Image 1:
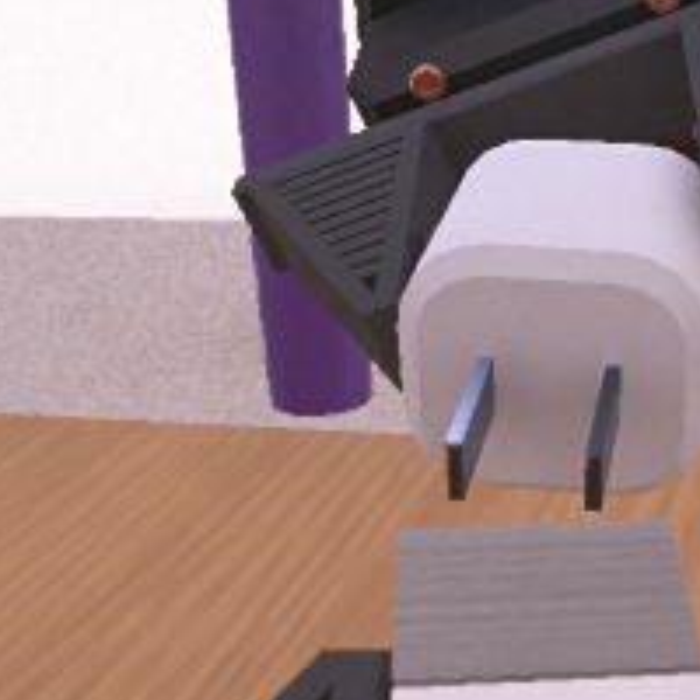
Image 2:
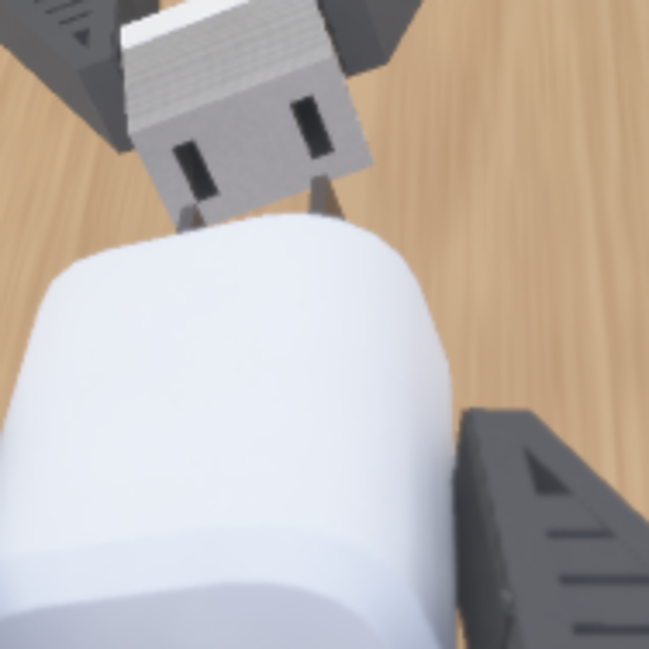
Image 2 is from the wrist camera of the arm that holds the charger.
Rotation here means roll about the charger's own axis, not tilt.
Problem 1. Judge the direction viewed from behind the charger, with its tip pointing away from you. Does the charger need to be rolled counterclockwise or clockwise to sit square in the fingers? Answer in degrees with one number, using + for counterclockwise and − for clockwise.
-21
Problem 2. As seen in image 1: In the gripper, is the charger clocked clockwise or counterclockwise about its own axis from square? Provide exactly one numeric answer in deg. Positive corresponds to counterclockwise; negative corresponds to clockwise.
-21
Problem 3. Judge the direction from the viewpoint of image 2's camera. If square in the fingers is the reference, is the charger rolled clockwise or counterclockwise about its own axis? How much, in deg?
Counterclockwise, 21 degrees
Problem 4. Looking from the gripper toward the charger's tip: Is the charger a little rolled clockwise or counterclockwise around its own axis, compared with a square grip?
Counterclockwise
